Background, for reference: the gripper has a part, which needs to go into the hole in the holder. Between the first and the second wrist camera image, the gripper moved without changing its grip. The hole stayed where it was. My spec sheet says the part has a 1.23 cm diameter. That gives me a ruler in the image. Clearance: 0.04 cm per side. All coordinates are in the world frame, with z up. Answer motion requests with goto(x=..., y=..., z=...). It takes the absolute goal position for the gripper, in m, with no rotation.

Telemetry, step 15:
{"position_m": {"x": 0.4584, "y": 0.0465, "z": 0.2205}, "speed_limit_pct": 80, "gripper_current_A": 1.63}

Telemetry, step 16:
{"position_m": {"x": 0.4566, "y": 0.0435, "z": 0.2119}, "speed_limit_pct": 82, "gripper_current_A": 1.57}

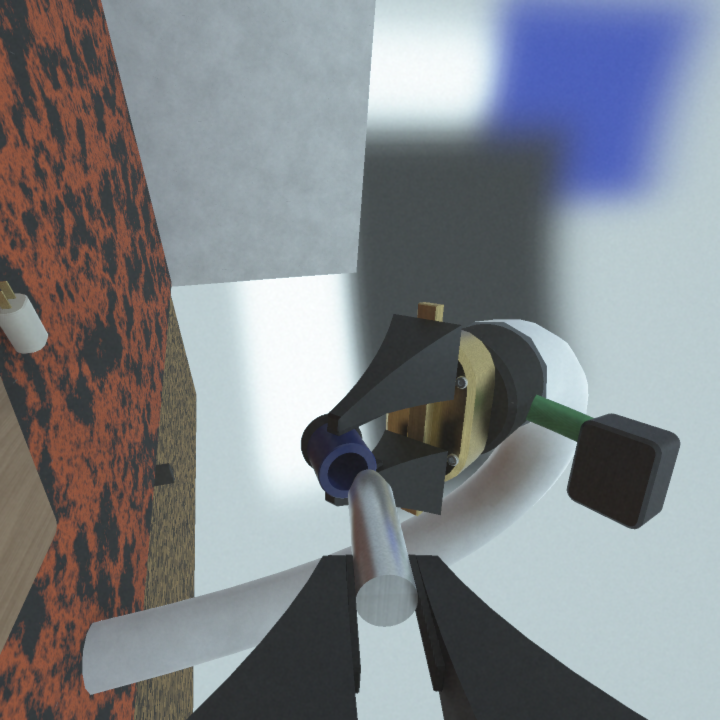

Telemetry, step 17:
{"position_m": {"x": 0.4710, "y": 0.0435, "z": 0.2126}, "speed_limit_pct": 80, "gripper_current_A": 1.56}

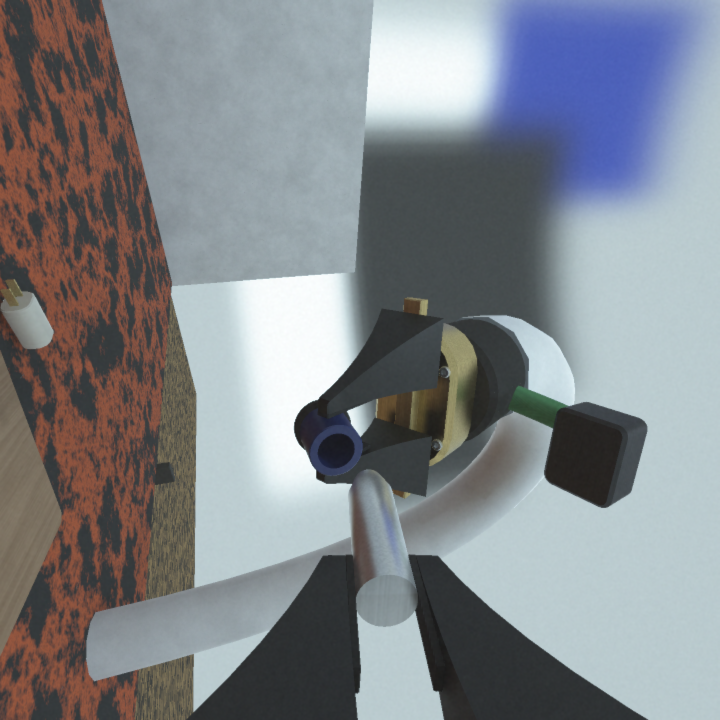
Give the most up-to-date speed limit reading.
80%
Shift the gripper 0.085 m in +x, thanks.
goto(x=0.5560, y=0.0435, z=0.2126)
